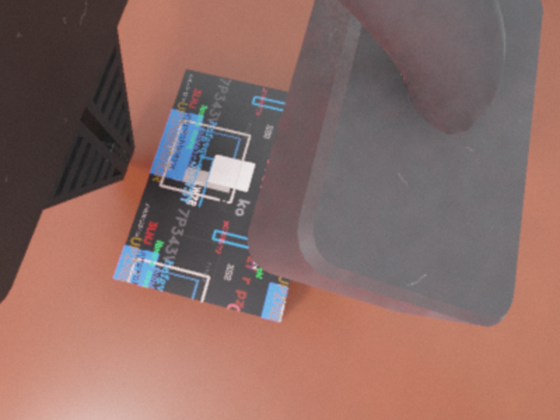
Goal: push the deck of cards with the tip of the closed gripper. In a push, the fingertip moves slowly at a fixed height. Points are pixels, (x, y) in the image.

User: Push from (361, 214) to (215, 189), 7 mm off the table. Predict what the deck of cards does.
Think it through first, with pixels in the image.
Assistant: In the image, it goes mostly left.
The center of mass is at (232, 191).
The push's line passes through the center of mass.
Pushing left, through the center of mass, slides it with almost no turn.
Answer: It slides along with almost no turn.
